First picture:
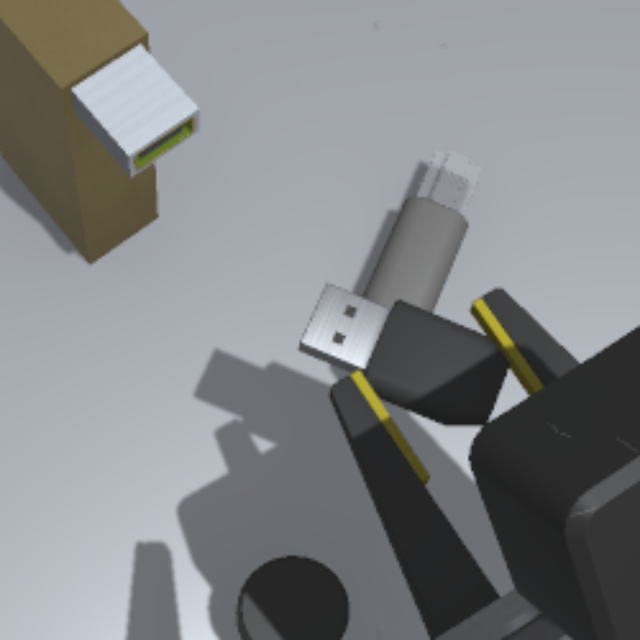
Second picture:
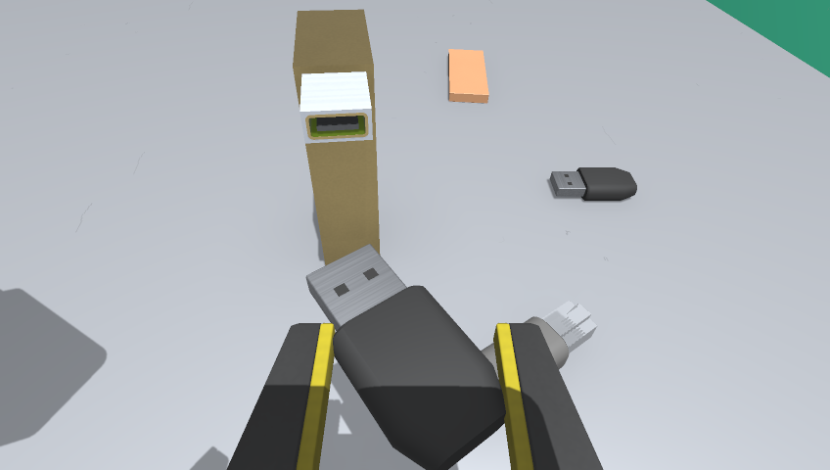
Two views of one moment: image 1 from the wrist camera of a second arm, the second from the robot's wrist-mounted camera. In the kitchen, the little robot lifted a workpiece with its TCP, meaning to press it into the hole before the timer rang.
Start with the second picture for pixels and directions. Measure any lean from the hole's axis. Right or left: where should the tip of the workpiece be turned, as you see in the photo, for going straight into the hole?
right

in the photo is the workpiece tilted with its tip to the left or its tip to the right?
left
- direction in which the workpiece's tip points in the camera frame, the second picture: [-0.58, -0.61, 0.54]

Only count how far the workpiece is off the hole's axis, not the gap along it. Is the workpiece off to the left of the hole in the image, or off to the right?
It's off to the left.
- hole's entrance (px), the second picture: (337, 126)
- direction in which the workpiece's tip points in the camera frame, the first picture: [-0.91, -0.38, 0.16]
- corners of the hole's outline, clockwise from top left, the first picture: (136, 155), (192, 117), (192, 131), (137, 168)
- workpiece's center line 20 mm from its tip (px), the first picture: (420, 361)
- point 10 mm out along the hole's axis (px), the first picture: (198, 182)
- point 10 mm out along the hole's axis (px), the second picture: (338, 152)
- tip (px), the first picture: (312, 316)
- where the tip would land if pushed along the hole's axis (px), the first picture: (161, 145)
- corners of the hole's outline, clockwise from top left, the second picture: (308, 117), (364, 115), (365, 134), (311, 137)

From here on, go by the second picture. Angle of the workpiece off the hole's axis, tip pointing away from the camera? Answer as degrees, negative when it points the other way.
0
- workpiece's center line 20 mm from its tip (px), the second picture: (408, 358)

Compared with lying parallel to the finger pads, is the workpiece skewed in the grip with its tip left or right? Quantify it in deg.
35° left
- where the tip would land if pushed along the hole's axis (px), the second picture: (334, 126)
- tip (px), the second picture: (339, 266)
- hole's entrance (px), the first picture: (164, 143)
